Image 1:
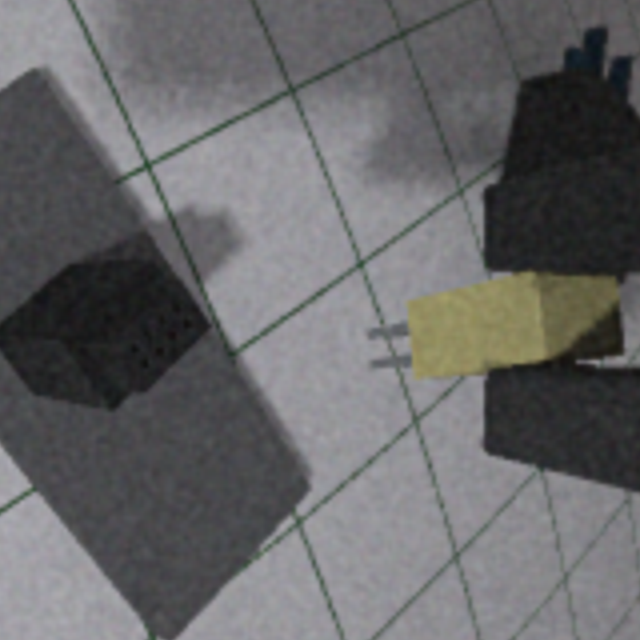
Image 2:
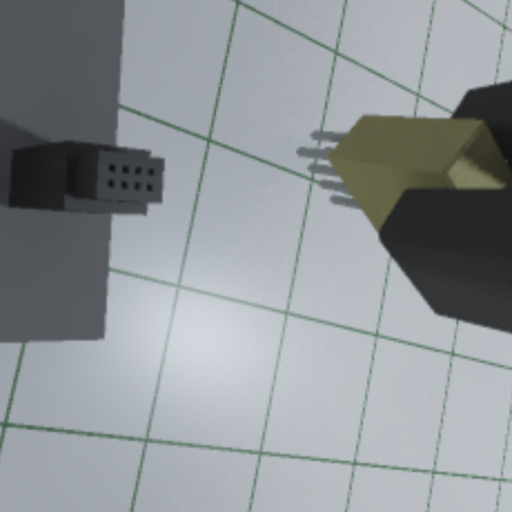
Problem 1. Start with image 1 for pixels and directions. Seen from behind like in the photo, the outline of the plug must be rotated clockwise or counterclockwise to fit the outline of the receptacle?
counterclockwise
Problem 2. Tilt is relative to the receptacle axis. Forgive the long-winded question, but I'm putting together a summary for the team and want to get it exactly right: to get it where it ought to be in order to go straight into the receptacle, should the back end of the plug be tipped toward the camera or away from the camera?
Away
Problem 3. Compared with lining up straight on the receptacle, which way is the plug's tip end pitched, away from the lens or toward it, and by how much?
Away from the lens, 3°
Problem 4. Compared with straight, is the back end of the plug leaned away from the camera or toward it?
Toward the camera
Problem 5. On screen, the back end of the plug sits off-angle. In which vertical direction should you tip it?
Down
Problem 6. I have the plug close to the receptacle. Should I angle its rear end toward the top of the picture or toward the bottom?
Bottom
